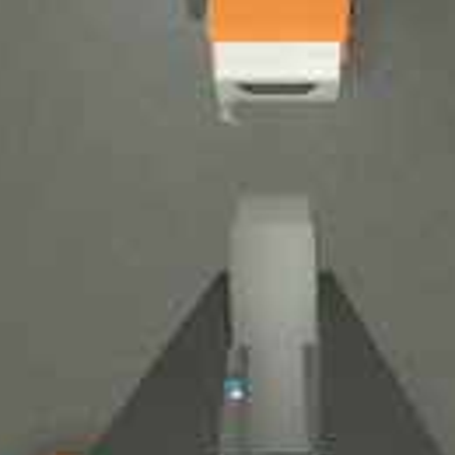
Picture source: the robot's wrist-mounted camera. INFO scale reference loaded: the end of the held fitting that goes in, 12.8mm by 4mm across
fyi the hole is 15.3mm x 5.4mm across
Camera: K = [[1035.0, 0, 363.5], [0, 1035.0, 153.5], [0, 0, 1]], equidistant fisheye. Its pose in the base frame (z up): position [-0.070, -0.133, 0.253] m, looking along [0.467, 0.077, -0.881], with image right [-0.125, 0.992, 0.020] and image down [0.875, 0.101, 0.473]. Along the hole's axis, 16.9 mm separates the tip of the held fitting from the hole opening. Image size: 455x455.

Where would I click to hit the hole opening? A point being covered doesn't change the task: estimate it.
(277,89)
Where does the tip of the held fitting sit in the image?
(274,194)
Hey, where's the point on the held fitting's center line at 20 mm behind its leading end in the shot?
(275,305)
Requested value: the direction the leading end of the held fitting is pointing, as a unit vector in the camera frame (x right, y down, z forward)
[-0.02, -0.99, 0.12]
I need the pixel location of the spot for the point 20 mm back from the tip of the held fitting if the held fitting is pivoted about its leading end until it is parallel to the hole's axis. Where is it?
(274,304)
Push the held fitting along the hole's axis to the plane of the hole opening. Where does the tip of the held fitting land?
(274,105)
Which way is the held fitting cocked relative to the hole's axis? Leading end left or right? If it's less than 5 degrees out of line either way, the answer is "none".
none
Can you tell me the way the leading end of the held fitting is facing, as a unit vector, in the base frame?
[-0.81, -0.11, -0.57]
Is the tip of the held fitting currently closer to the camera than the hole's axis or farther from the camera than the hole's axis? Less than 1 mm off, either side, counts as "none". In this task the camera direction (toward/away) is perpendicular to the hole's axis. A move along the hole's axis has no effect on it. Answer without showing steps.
Farther
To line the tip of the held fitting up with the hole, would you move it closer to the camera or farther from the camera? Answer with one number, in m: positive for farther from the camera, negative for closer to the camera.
-0.0090
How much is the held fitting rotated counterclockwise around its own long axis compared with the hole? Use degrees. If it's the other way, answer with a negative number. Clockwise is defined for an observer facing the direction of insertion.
2
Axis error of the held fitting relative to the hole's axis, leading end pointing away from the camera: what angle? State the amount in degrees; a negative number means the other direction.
-9
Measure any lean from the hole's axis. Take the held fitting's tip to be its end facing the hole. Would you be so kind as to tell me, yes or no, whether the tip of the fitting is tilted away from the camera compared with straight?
No
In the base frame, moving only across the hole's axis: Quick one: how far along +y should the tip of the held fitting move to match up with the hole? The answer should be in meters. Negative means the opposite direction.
0.0004
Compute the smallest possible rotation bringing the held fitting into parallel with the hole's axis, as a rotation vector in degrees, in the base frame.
[1, -9, 0]
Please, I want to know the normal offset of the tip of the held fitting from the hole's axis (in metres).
0.0090
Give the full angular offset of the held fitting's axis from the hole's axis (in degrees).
9
